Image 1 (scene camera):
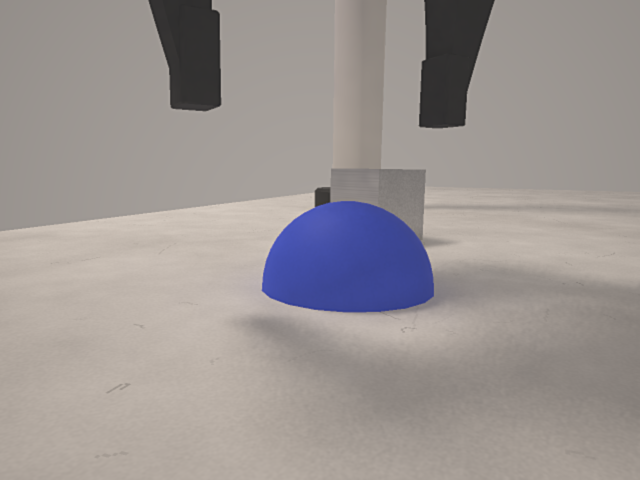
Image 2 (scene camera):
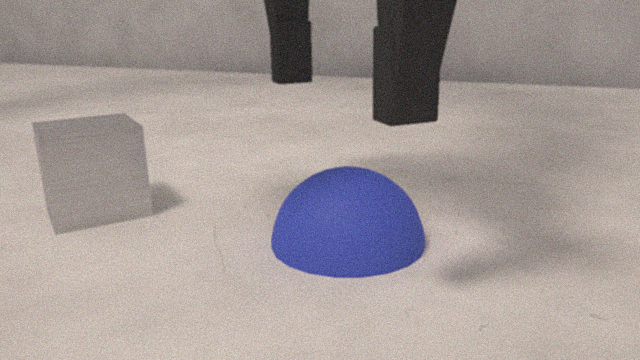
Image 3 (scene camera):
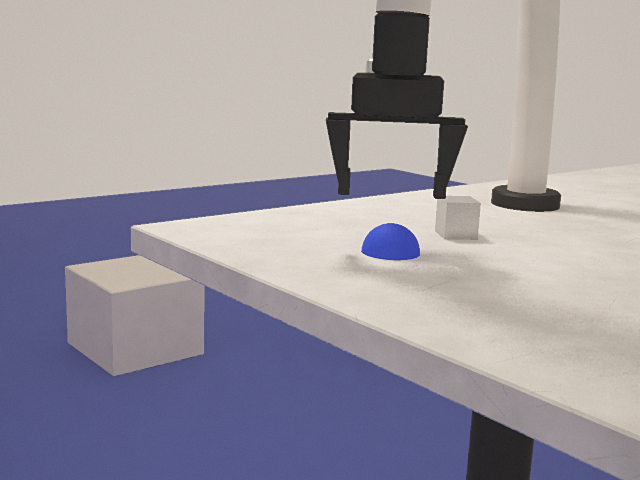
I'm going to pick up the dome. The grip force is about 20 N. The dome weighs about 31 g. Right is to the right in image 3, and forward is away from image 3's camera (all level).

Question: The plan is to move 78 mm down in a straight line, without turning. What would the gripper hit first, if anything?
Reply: The table
